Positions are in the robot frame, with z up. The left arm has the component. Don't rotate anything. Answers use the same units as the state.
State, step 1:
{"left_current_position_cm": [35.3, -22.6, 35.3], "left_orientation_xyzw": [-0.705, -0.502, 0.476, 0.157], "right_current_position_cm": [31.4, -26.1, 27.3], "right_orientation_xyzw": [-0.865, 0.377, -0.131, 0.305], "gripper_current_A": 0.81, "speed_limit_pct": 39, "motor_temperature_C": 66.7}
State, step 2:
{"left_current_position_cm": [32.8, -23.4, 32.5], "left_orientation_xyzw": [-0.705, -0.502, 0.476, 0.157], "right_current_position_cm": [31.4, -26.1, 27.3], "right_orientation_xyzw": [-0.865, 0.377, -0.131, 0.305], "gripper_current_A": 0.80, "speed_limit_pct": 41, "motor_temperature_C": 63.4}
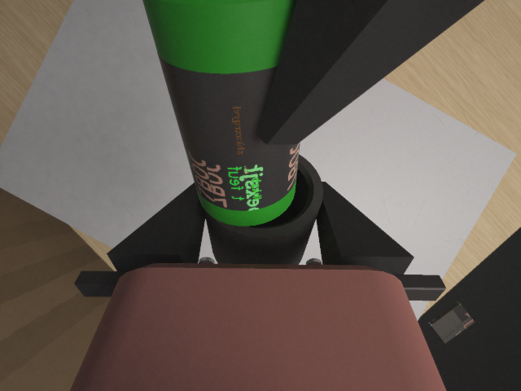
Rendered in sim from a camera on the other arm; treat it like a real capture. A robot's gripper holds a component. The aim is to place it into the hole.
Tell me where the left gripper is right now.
[32.8, -23.4, 32.5]
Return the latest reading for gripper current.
0.80 A
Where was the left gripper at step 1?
[35.3, -22.6, 35.3]
